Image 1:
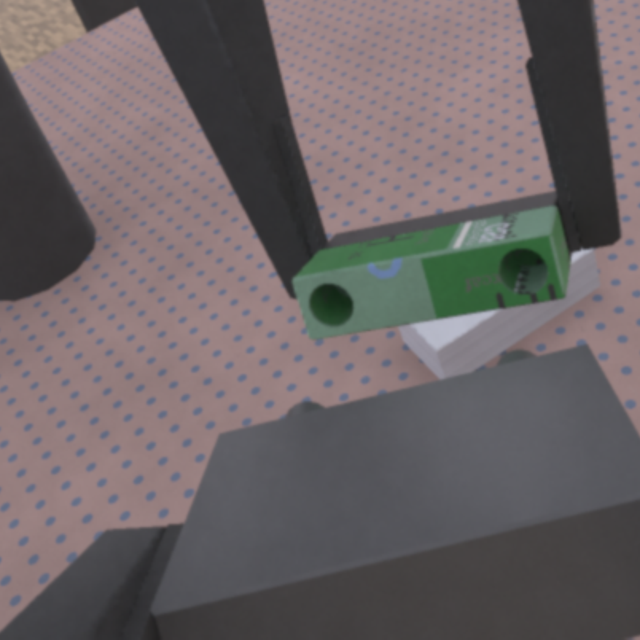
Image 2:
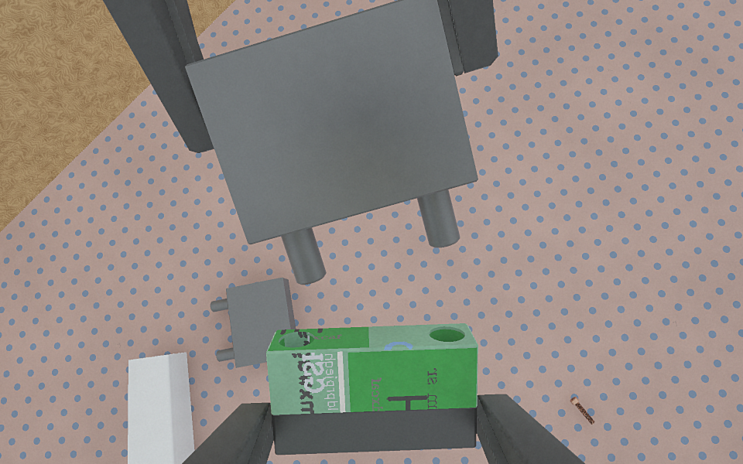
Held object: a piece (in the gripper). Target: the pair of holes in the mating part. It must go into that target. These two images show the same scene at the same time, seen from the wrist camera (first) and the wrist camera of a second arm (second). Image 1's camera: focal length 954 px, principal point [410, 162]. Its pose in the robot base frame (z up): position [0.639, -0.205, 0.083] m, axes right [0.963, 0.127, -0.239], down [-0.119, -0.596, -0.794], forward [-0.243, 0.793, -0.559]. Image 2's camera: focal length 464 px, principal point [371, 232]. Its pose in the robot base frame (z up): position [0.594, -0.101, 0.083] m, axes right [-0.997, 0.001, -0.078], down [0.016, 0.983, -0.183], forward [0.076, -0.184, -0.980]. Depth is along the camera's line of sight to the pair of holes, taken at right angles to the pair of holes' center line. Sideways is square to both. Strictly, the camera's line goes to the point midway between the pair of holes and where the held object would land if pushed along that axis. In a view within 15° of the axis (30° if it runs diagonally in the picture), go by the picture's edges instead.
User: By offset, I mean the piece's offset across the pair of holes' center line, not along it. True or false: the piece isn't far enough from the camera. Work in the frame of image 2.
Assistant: False
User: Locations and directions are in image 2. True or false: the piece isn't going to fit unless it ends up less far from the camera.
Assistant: True
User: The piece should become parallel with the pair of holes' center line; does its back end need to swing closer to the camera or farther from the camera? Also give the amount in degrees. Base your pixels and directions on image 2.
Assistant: 1° farther
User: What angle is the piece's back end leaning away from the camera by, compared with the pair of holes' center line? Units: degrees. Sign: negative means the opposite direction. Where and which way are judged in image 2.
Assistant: -1
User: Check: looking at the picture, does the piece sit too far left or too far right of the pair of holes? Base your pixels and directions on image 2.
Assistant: Too far right
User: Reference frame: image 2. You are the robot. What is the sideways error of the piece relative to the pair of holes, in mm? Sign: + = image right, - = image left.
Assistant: +1.9 mm
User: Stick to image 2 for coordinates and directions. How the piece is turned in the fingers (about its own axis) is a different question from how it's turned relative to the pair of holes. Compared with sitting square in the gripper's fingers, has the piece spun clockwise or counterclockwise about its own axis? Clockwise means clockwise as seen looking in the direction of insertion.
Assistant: Counterclockwise
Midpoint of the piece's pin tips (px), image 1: [413, 397]
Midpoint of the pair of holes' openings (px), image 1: [424, 288]
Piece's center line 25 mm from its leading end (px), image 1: [418, 481]
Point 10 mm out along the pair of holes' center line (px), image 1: [411, 313]
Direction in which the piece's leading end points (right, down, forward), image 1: [-0.02, -0.17, 0.99]
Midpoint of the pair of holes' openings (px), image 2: [371, 336]
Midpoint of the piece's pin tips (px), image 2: [378, 261]
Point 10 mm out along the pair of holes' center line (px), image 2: [370, 292]
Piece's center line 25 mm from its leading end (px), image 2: [347, 157]
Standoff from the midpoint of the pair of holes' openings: 13.3 mm
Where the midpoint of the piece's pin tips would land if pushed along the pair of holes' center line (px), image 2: [379, 314]
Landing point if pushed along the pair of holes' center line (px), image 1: [430, 358]
